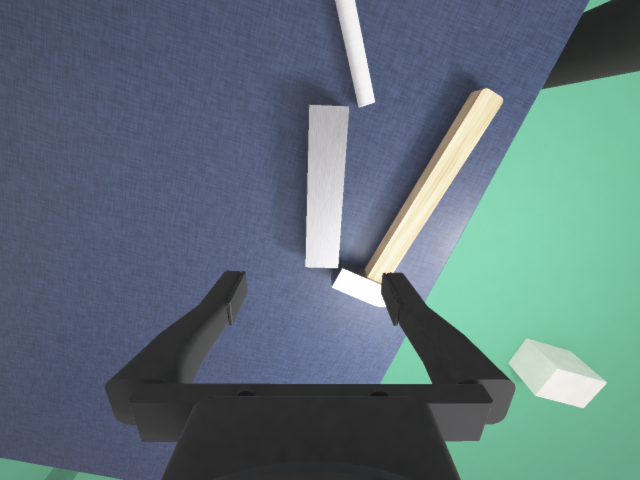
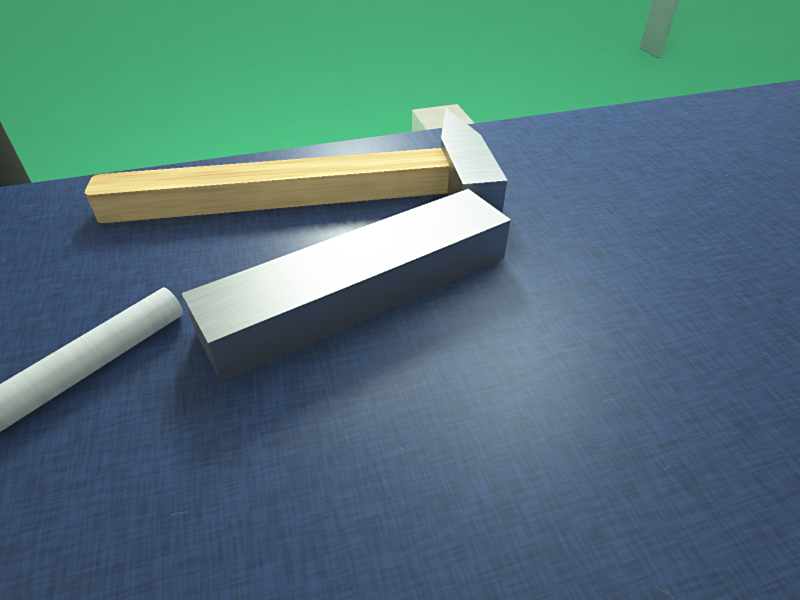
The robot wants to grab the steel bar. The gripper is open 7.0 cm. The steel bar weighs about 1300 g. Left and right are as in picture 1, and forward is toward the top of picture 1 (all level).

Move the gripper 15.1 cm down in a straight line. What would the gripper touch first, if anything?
Nothing
